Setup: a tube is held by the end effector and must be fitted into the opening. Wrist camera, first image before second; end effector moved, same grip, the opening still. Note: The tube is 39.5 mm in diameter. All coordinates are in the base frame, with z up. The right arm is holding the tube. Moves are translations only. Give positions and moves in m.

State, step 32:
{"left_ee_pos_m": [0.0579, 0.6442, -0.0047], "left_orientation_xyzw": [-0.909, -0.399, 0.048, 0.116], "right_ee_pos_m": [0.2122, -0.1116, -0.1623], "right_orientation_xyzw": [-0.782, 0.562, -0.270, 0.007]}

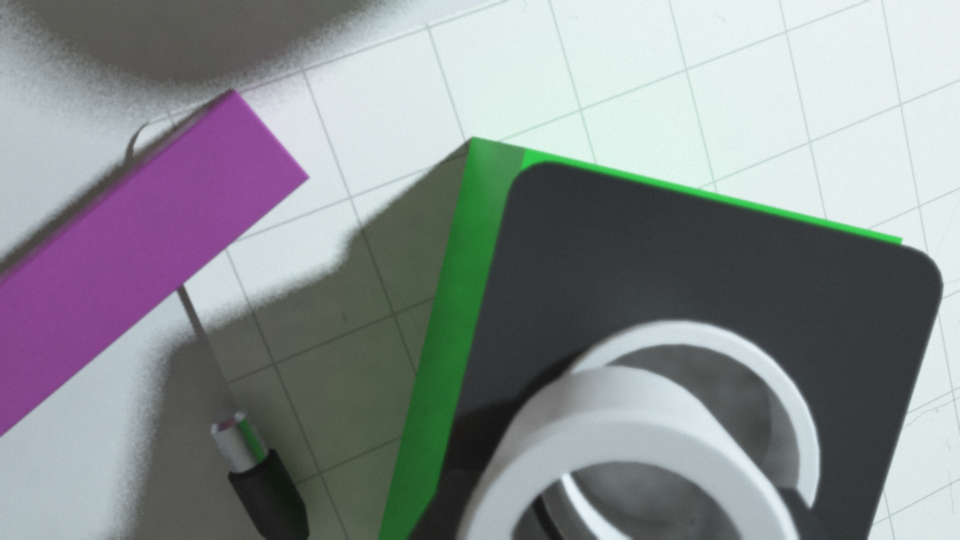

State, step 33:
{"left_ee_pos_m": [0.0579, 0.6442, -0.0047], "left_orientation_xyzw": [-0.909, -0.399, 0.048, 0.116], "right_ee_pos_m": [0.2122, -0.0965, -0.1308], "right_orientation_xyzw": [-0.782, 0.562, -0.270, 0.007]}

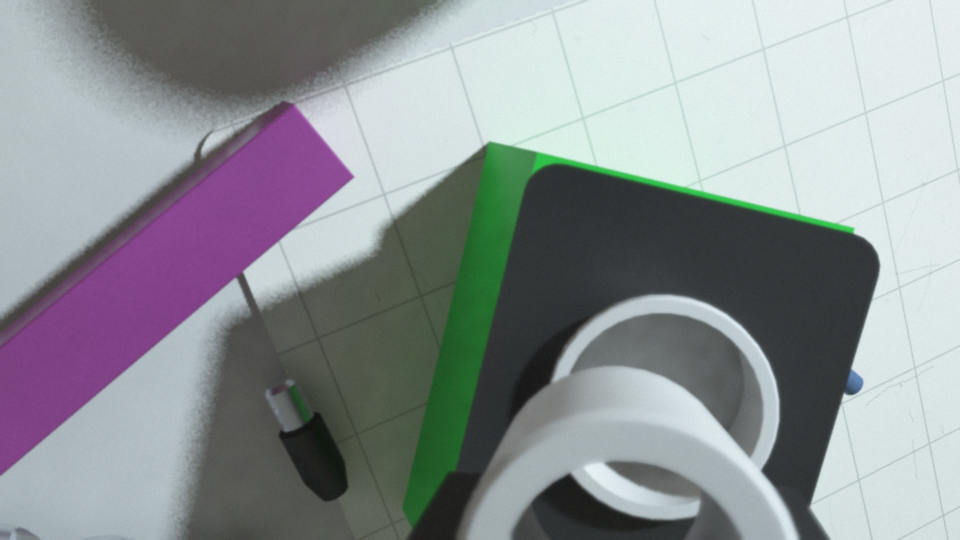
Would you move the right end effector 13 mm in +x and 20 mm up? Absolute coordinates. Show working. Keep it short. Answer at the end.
Now at [0.2122, -0.0965, -0.1308]
Move by [0.0130, 0.0000, 0.0200]
x: 0.2122 + 0.0130 = 0.2252
y: -0.0965 + 0.0000 = -0.0965
z: -0.1308 + 0.0200 = -0.1108
Answer: [0.2252, -0.0965, -0.1108]
